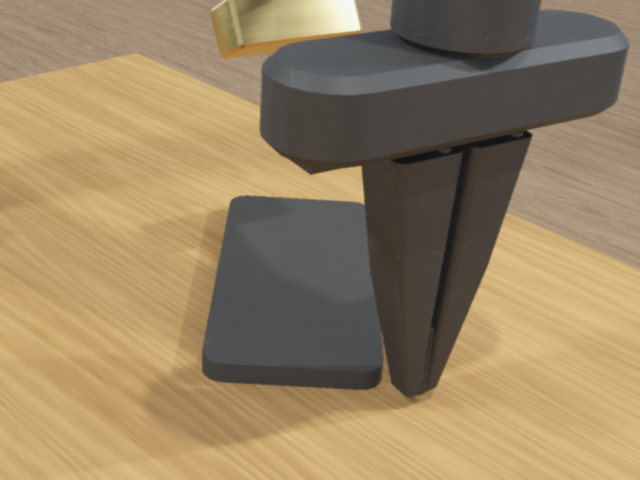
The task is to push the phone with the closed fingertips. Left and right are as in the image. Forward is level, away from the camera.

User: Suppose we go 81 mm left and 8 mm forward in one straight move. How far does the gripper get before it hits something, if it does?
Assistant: About 12 mm
